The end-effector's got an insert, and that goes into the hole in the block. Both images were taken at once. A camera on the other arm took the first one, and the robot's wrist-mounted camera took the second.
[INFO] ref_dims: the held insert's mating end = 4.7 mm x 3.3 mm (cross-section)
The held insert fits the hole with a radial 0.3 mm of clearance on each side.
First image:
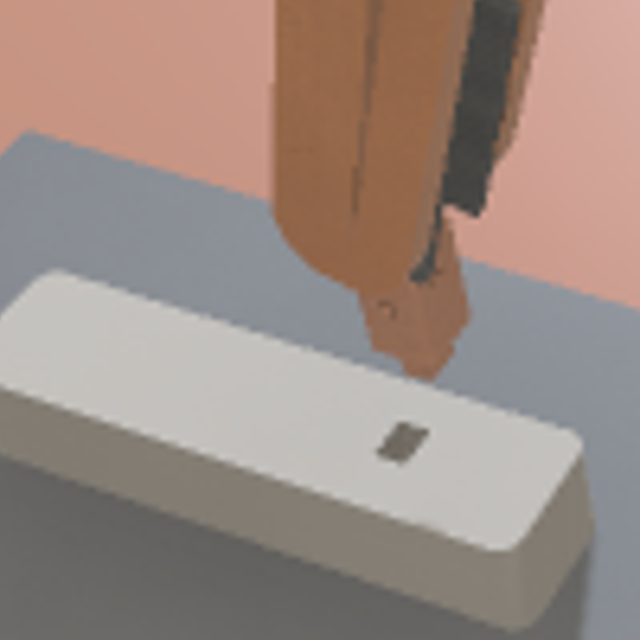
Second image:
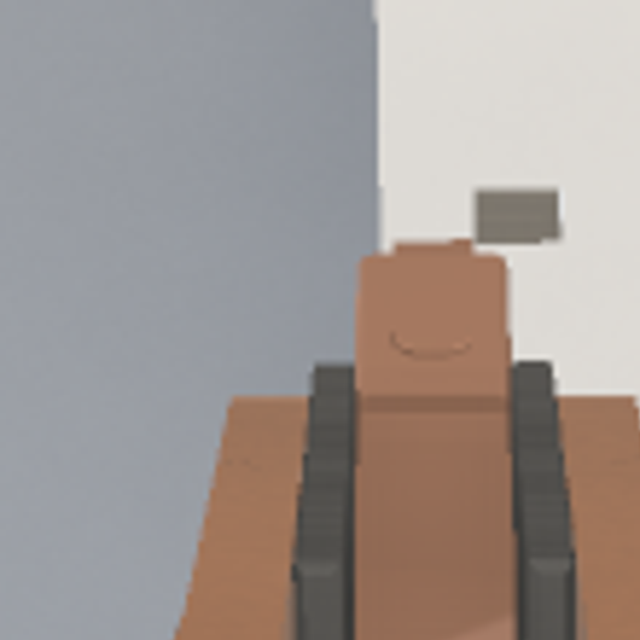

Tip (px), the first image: (429, 364)
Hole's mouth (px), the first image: (402, 442)
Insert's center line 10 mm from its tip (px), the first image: (412, 293)
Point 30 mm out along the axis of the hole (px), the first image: (345, 227)
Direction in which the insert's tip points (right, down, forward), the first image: [0.03, 0.63, 0.78]
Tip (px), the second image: (432, 262)
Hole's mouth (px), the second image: (517, 216)
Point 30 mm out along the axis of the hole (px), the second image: (531, 533)
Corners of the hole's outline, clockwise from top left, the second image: (473, 189), (561, 188), (560, 242), (473, 243)
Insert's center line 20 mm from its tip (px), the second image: (433, 477)
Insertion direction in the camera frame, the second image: [0.00, -0.61, 0.79]
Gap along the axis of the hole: 7.6 mm
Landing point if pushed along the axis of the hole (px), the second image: (432, 190)
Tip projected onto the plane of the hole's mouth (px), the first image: (441, 414)
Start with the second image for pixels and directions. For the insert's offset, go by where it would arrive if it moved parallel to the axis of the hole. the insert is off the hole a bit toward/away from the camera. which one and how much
toward, 2.0 mm
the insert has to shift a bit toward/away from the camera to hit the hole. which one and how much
away, 2.0 mm
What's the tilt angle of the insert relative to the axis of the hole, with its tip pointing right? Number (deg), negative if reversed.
0
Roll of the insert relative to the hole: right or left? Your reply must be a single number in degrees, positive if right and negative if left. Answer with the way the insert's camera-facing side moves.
0
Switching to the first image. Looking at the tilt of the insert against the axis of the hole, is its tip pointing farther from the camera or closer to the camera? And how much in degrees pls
0°
